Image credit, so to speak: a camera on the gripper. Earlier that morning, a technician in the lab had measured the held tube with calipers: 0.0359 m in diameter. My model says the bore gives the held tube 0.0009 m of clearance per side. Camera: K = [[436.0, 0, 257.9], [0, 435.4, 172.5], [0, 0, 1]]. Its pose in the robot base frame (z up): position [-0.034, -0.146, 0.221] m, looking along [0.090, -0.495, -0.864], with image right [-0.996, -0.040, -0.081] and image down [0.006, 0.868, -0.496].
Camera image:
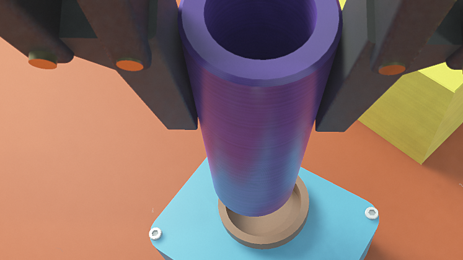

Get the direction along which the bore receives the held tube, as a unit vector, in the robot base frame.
[0.00, 0.00, -1.00]
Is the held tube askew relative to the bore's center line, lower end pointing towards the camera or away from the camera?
away
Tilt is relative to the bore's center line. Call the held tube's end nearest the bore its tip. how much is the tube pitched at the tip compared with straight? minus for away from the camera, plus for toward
-10°
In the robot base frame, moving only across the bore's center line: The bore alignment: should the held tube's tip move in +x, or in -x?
-x
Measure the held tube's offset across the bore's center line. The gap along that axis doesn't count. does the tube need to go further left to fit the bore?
no
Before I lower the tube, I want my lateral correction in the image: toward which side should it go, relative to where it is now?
The right.
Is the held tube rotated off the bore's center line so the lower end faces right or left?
left
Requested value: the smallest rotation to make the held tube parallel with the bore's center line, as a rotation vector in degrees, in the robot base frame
[9, 6, 0]
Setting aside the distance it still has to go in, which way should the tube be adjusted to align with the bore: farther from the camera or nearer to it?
Farther
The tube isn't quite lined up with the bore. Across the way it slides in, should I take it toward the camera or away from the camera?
away
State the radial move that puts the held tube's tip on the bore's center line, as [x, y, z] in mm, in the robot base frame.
[-1.9, -2.1, 0.0]
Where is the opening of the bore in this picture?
[263, 200]
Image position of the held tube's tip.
[254, 176]
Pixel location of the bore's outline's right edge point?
[300, 194]
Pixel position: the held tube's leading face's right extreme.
[294, 171]
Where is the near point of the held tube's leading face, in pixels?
[260, 216]
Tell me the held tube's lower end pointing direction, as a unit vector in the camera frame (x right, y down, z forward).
[-0.02, 0.35, 0.94]
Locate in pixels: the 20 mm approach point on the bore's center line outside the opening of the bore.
[260, 181]
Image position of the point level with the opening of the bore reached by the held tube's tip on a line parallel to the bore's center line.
[259, 204]
